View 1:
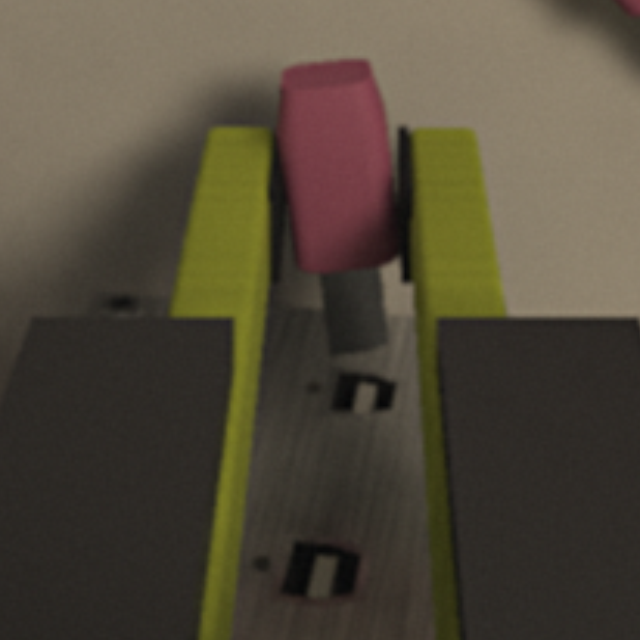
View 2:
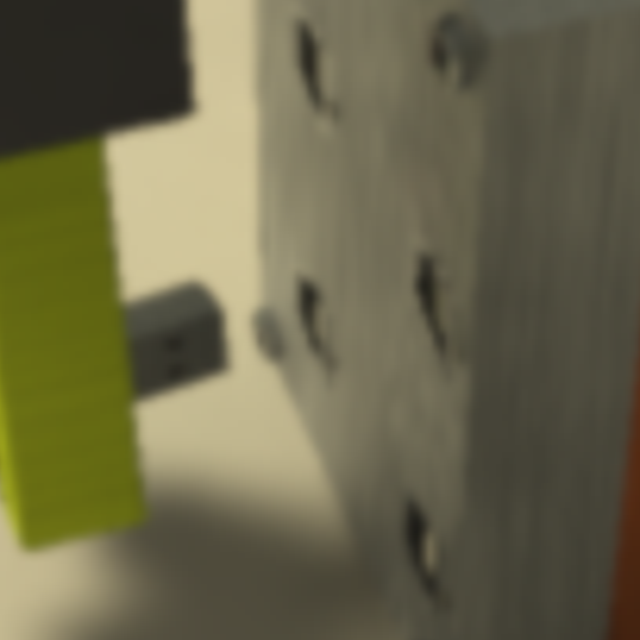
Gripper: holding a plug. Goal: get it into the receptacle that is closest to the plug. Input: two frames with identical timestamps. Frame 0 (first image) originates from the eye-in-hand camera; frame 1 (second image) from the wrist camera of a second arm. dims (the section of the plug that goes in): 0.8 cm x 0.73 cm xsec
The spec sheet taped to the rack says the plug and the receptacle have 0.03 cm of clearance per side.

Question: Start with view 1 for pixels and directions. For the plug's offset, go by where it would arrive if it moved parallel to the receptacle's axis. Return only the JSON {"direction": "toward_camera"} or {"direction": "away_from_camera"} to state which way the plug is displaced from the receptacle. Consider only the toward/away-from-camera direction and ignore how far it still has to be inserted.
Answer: {"direction": "toward_camera"}

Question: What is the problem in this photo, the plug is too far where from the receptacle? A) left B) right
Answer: A

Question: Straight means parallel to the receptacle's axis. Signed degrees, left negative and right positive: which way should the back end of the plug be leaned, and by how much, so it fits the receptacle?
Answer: +7°

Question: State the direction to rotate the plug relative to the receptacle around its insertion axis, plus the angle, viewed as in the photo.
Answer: clockwise, 8°
